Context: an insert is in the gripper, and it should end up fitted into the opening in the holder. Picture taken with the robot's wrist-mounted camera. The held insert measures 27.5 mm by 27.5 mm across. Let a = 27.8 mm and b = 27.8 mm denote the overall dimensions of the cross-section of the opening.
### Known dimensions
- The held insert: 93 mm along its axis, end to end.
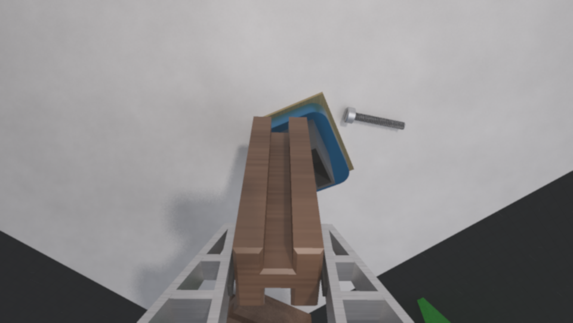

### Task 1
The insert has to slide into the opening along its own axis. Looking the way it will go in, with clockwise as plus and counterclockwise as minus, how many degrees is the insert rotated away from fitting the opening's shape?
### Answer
+25.4°

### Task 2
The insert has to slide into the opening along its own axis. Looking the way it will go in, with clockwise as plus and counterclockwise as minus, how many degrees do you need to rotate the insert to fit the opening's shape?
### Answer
-25.4°

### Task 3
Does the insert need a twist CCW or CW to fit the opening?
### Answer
It needs a 25.4° twist CCW.

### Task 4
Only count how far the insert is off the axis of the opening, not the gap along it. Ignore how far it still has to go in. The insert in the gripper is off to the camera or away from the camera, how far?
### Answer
To the camera, 33.1 mm.

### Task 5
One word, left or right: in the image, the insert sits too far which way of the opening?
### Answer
left

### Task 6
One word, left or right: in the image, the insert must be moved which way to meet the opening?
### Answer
right
